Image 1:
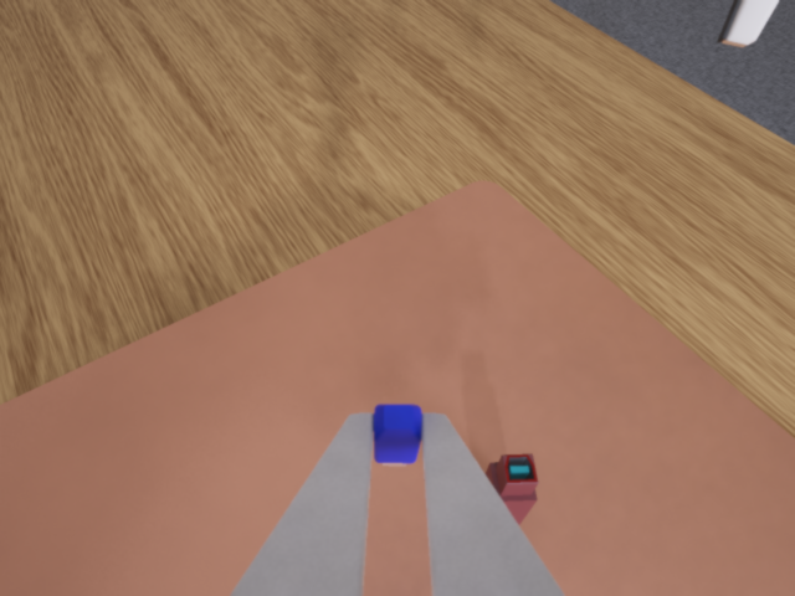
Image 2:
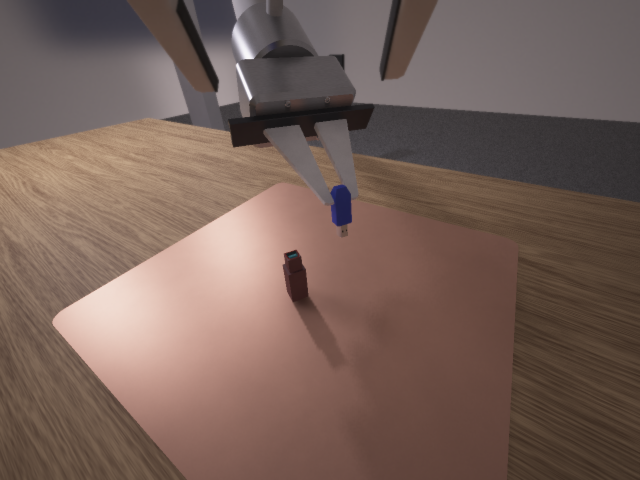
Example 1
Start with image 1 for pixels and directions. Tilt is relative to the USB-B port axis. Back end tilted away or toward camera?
toward

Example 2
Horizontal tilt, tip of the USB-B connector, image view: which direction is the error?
Left

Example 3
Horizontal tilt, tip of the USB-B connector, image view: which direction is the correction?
Right

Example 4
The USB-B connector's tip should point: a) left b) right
b

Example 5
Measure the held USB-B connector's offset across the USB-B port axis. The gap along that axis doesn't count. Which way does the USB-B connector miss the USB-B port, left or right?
left
